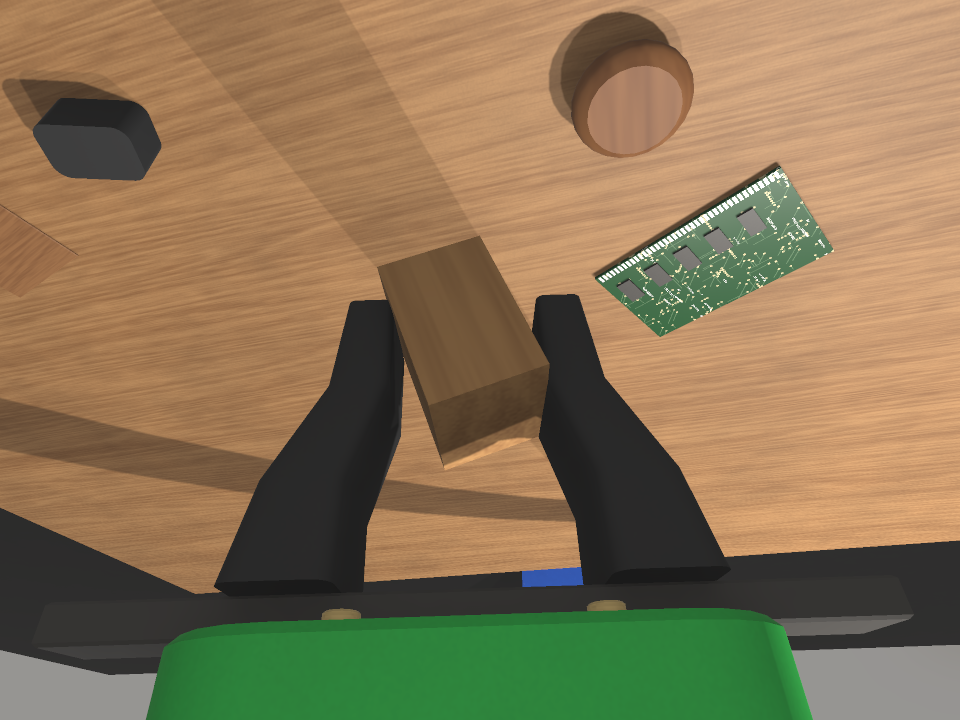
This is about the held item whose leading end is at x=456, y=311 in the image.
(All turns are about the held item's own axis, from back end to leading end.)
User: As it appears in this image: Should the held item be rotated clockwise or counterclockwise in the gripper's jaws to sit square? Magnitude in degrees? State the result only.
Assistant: 18 deg clockwise
